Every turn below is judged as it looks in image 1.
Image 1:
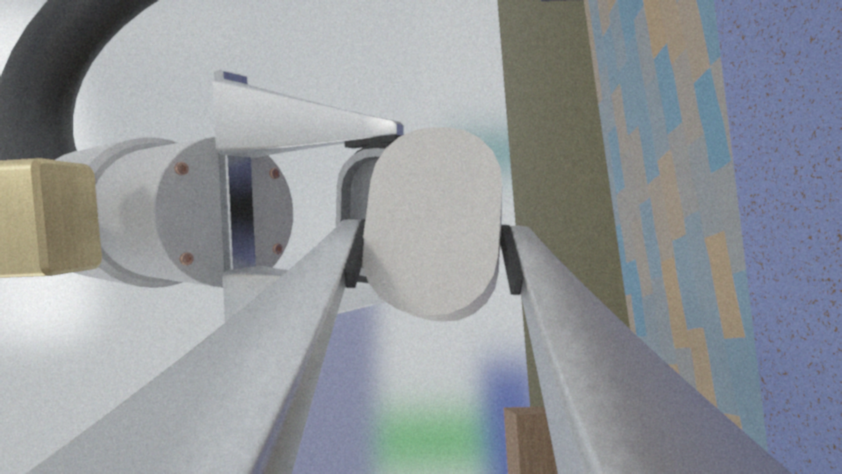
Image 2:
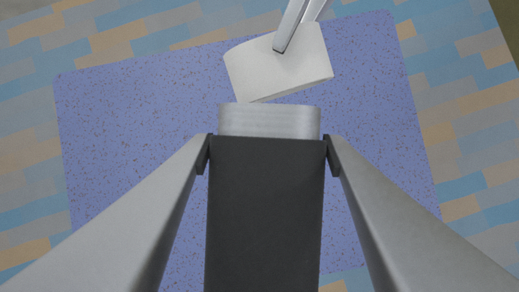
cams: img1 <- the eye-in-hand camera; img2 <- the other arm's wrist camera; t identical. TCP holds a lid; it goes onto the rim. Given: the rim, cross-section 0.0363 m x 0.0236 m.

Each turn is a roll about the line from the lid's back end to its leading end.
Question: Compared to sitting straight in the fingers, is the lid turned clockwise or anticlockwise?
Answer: clockwise
